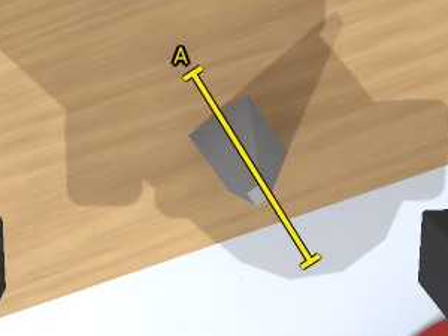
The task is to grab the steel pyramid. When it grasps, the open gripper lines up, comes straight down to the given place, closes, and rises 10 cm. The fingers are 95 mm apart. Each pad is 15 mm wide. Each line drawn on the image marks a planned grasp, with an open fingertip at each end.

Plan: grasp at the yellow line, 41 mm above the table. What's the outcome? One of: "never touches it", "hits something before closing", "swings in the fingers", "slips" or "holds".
holds
